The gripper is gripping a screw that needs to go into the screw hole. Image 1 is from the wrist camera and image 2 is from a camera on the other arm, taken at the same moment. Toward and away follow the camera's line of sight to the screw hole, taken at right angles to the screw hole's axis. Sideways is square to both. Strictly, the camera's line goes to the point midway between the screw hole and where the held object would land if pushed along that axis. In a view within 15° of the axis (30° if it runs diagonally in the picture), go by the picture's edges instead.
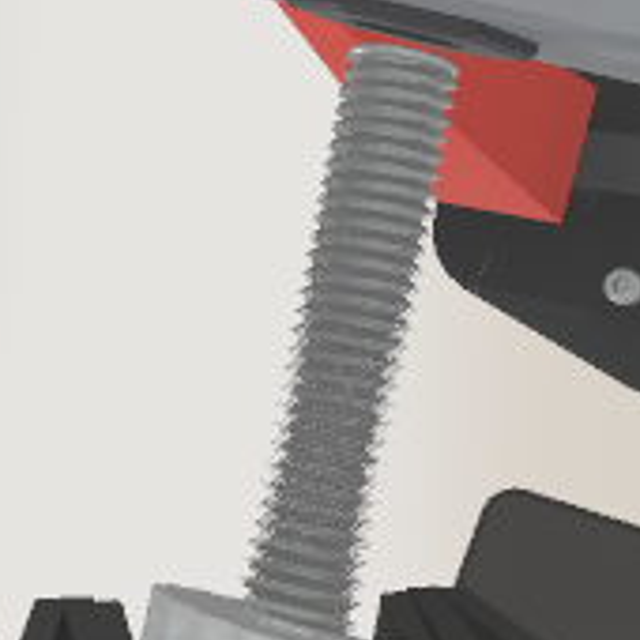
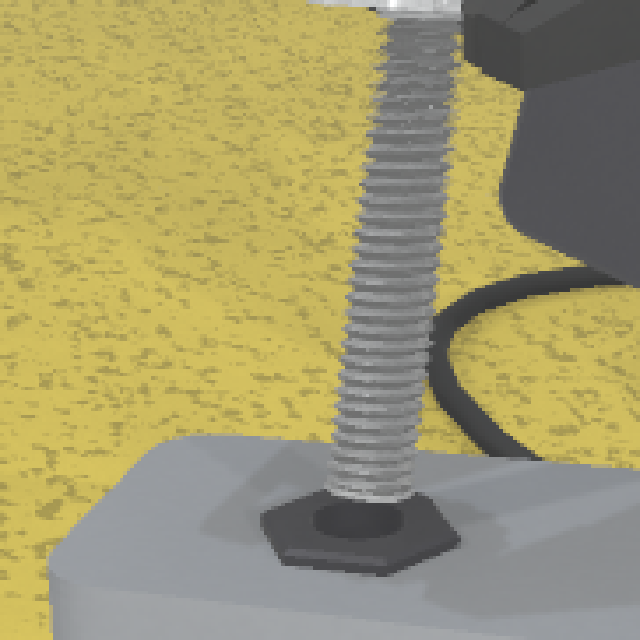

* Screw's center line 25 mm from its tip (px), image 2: (414, 101)
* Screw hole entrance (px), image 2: (358, 519)
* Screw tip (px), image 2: (368, 492)
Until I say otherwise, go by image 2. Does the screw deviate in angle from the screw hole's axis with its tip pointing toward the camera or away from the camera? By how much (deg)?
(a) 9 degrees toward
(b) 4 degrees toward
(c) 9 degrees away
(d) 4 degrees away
a
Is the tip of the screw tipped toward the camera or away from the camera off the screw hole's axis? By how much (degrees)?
Toward, 9 degrees
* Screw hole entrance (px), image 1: (404, 33)
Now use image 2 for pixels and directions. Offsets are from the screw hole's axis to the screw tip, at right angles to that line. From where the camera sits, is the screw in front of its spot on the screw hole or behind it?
behind
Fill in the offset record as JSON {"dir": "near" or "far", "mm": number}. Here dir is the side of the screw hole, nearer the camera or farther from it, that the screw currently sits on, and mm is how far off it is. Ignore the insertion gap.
{"dir": "far", "mm": 1.4}
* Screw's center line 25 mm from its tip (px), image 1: (313, 520)
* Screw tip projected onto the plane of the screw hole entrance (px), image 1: (409, 33)
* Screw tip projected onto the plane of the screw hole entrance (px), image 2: (368, 511)
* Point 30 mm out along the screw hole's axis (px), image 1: (272, 558)
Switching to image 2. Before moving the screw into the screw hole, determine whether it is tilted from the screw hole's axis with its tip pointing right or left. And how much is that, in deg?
Left, 6 degrees
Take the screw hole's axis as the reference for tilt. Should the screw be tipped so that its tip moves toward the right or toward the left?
Its tip should move toward the right.
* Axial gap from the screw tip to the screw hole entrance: 1.4 mm
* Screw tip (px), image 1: (403, 57)
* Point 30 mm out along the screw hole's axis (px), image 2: (365, 53)
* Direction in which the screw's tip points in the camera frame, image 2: [-0.05, 0.94, 0.35]
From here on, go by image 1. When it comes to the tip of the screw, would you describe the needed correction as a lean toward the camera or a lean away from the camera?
Toward
